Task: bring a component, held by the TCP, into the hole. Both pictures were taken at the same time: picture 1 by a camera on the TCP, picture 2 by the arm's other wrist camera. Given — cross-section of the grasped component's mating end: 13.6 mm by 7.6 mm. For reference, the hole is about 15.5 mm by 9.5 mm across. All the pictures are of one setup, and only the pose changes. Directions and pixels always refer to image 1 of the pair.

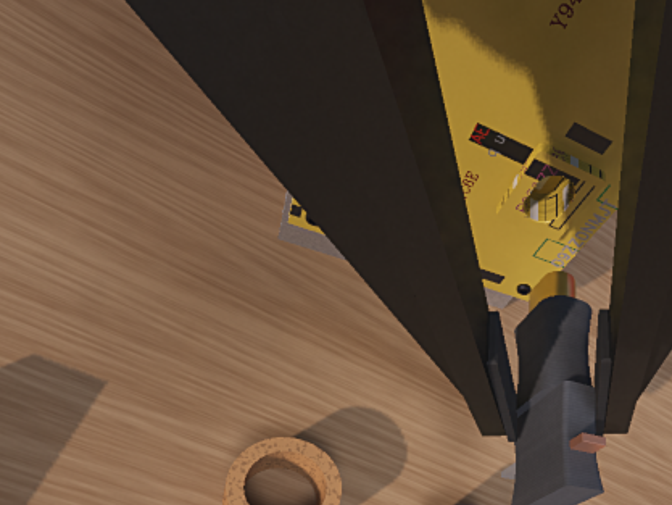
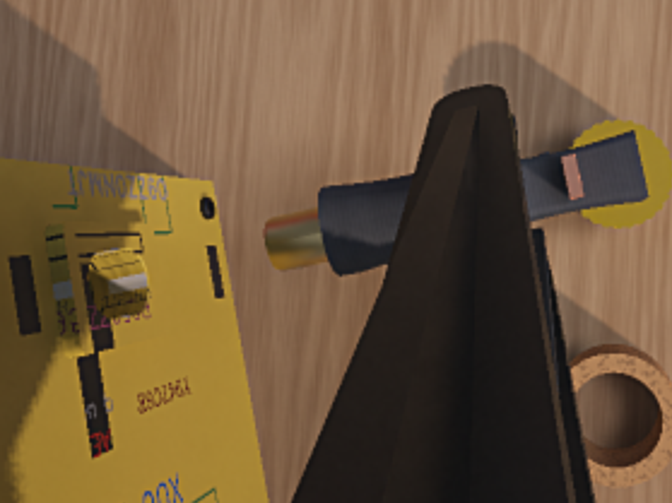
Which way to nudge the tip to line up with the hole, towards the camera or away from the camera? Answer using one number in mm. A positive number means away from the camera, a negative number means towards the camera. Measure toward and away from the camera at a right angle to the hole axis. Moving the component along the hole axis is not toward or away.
-0.3
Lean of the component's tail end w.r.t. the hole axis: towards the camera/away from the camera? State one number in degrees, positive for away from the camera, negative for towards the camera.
0
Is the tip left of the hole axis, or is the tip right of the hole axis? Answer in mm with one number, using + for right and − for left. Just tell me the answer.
0.6
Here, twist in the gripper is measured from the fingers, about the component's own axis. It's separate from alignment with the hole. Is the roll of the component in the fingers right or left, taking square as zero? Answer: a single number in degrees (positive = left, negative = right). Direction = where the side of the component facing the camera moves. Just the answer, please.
-31
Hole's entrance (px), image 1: (548, 200)
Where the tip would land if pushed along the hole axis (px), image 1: (551, 201)
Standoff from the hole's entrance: 24.5 mm

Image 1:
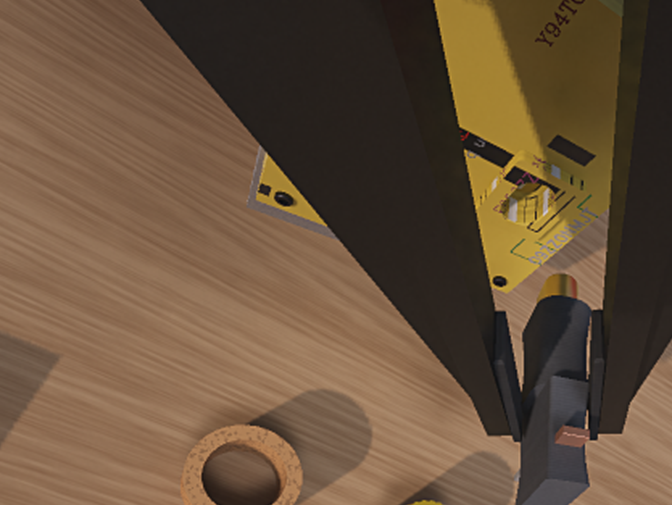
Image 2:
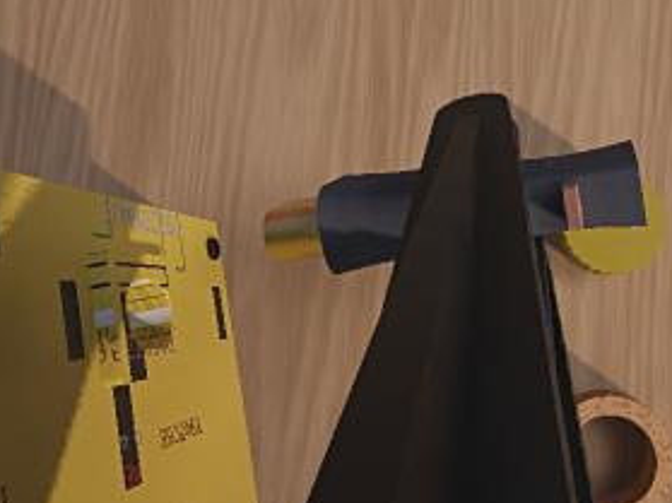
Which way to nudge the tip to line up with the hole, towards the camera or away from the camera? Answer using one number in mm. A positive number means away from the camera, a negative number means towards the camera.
-1.7
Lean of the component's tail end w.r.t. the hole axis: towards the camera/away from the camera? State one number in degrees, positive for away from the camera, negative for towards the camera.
-8
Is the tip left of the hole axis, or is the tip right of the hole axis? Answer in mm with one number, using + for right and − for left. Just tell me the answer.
8.0
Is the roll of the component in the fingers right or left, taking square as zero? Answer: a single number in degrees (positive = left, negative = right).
-20
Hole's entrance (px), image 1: (527, 205)
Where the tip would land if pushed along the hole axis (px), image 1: (561, 213)
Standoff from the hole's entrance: 20.8 mm

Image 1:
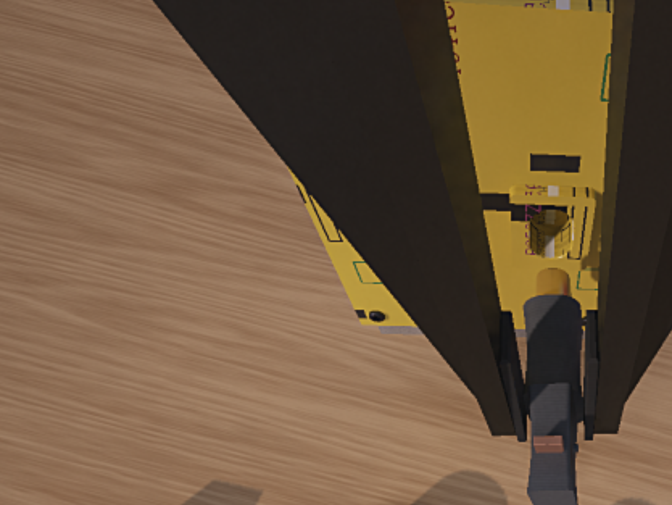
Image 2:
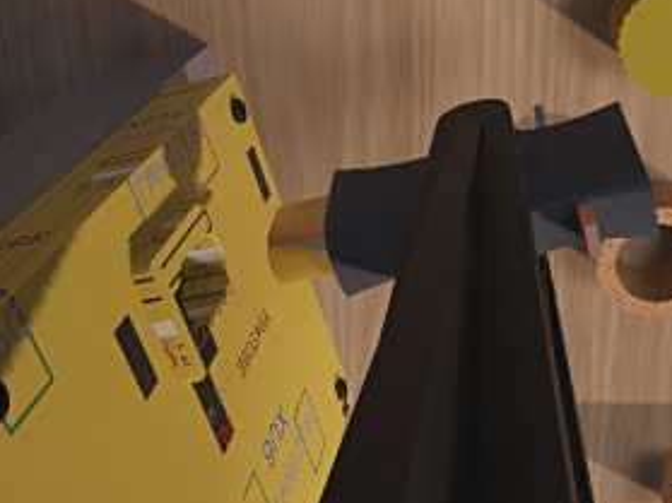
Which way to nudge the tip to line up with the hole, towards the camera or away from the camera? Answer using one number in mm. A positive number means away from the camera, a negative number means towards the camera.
-4.2
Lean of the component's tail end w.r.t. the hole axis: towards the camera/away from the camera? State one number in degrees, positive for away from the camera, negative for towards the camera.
2
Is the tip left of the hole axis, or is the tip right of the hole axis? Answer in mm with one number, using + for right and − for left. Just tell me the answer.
0.5
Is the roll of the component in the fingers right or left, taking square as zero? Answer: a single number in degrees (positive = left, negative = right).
3
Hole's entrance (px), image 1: (551, 235)
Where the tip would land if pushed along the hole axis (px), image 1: (553, 248)
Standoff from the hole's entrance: 10.0 mm

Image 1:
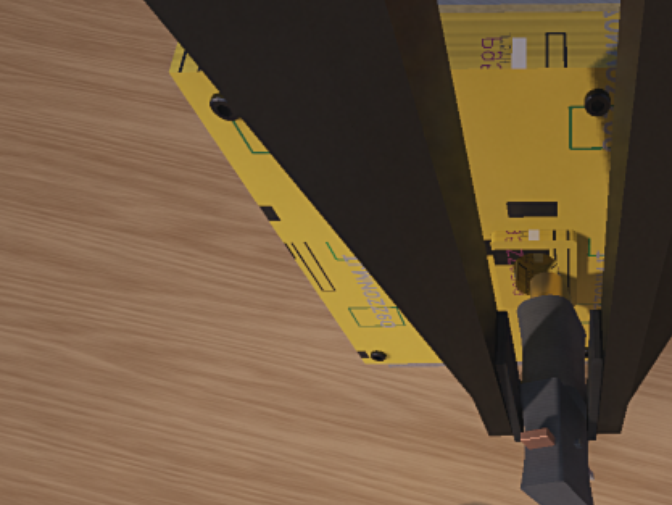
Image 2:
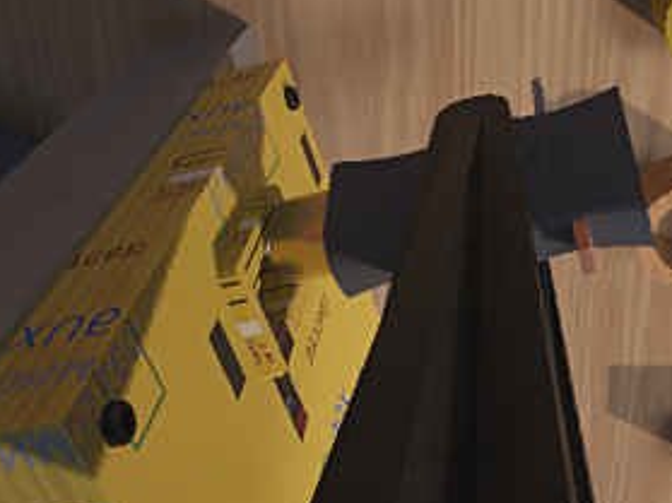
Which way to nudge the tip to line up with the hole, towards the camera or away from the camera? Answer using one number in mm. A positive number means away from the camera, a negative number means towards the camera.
-3.5
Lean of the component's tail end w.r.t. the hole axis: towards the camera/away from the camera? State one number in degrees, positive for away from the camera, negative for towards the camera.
-2
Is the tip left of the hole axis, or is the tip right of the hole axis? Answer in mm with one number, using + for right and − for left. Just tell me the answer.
3.1
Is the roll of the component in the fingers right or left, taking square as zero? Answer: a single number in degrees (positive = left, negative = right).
16
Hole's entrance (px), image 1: (537, 277)
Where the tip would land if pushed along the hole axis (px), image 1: (551, 286)
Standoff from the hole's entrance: 0.9 mm

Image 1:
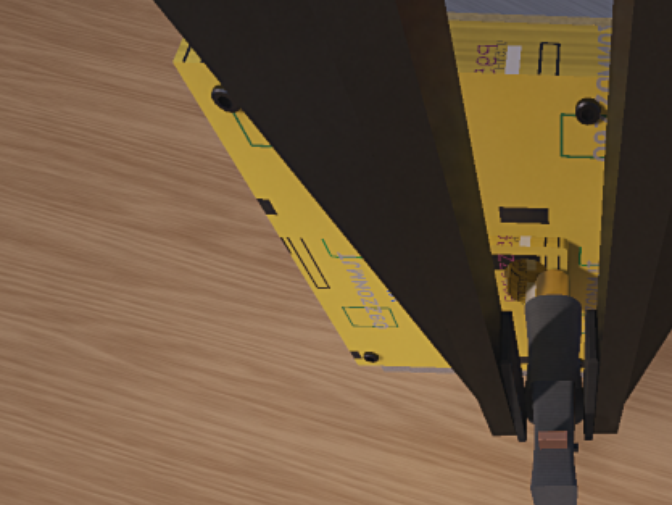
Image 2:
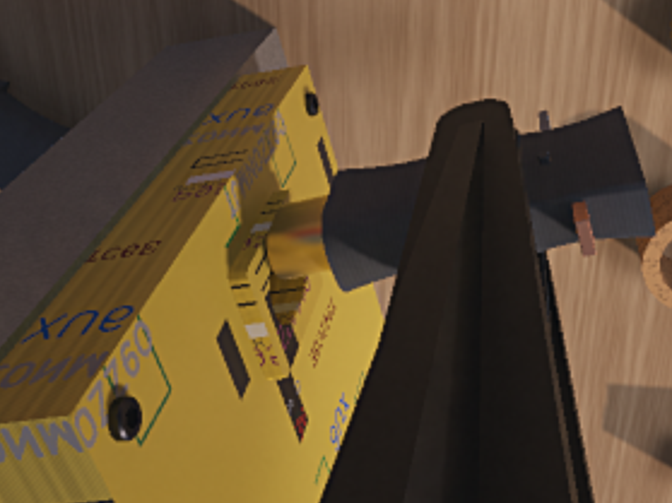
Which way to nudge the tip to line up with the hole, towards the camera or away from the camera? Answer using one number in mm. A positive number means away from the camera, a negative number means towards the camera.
-0.2
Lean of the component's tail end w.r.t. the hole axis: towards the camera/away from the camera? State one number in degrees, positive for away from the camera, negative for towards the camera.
2
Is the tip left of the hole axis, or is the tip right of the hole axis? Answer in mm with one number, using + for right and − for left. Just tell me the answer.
5.8
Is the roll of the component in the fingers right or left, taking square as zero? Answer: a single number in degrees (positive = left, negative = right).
0
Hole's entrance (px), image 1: (528, 283)
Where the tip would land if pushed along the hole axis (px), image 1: (553, 286)
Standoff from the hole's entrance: 0.5 mm

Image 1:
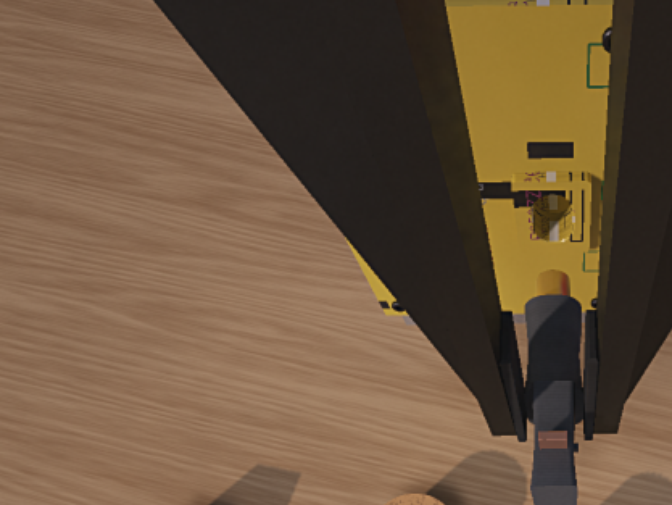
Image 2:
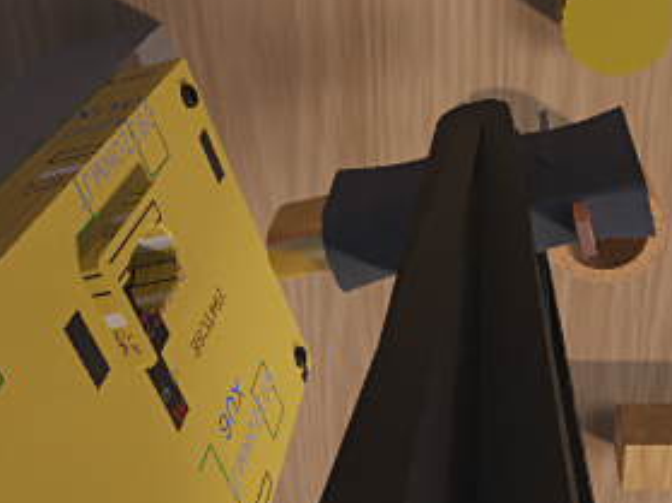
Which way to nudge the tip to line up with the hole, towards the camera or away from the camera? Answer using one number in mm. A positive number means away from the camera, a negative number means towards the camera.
0.0
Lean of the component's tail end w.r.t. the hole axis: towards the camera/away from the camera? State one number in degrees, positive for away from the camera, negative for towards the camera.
0
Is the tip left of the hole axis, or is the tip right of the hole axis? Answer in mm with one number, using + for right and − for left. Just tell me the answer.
0.0
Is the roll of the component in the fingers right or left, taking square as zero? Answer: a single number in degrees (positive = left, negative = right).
0
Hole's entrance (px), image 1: (553, 220)
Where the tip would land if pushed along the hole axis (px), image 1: (553, 220)
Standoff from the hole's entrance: 18.9 mm
